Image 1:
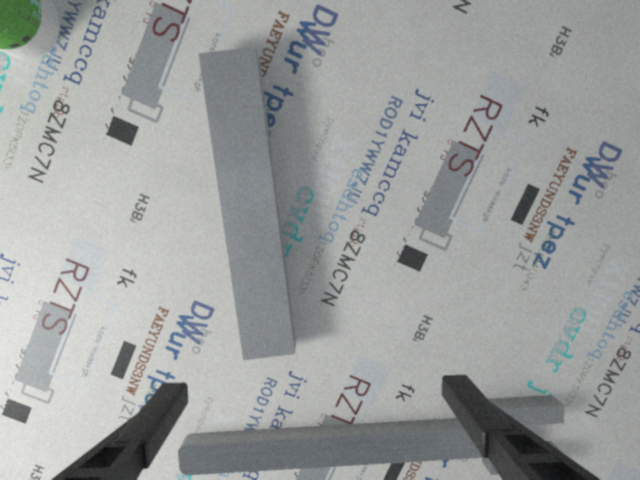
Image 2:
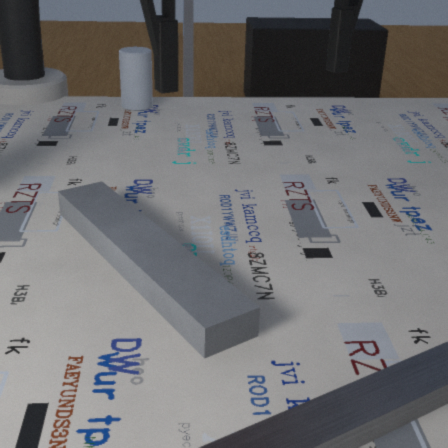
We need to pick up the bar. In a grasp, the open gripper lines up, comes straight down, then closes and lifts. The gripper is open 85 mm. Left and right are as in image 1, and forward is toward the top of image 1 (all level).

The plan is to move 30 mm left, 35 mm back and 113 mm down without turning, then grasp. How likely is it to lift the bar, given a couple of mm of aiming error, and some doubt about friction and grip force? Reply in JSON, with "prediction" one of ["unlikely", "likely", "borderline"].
{"prediction": "borderline"}

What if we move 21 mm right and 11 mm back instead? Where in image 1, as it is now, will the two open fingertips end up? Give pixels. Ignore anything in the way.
[253, 423] and [502, 415]

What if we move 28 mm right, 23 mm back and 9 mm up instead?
[271, 474] and [534, 465]

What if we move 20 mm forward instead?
[186, 335] and [443, 328]

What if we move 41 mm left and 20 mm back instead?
[70, 451] and [321, 443]

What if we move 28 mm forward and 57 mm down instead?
[225, 276] and [402, 272]
